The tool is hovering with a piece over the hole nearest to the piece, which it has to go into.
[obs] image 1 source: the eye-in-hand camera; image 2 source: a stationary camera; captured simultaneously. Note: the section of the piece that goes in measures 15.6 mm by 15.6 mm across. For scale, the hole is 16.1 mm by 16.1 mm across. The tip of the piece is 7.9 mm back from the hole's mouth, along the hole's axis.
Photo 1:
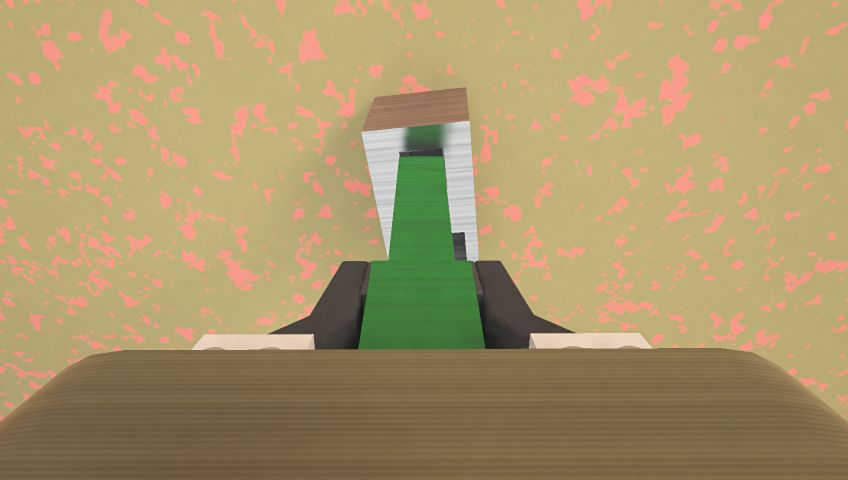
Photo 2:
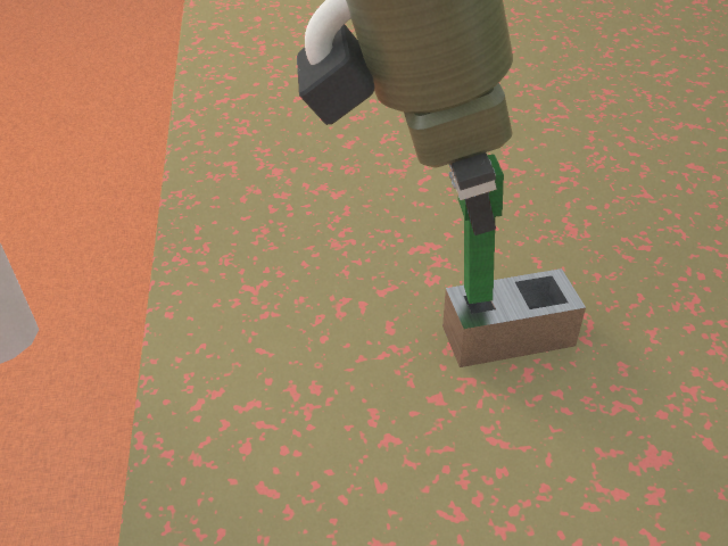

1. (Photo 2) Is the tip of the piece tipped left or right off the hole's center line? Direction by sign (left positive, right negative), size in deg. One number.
-4.5
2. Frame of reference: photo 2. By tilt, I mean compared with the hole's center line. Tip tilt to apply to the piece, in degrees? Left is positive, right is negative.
+4.5°
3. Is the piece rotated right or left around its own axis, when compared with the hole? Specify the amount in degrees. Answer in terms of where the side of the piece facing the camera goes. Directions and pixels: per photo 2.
left, 6.8 degrees
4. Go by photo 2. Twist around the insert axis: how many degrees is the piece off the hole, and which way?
6.8°, clockwise
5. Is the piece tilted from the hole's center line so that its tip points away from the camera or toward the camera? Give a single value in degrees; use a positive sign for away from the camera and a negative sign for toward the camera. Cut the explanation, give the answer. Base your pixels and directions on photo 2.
-1.5
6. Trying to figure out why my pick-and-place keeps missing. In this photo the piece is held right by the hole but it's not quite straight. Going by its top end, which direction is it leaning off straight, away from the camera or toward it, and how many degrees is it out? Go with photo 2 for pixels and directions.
Away from the camera, 1.5°
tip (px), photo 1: [421, 176]
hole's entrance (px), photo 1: [423, 170]
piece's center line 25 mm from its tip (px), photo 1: [421, 209]
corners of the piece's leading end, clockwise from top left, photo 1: [399, 156], [443, 156], [442, 195], [400, 196]
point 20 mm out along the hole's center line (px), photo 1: [420, 197]
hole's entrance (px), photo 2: [479, 302]
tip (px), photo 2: [478, 294]
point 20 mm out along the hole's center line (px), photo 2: [482, 280]
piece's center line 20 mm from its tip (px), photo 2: [478, 271]
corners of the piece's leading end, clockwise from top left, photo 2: [464, 288], [487, 285], [492, 301], [469, 304]
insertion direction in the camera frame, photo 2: [0.02, 0.74, 0.68]
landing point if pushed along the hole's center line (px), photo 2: [477, 303]
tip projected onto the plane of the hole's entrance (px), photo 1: [422, 166]
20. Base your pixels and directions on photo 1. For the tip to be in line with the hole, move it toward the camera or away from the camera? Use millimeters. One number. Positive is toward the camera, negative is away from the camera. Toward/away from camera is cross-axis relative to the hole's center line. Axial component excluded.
-2
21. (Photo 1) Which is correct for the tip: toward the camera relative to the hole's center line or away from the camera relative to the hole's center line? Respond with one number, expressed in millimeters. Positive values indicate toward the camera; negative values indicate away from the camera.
2
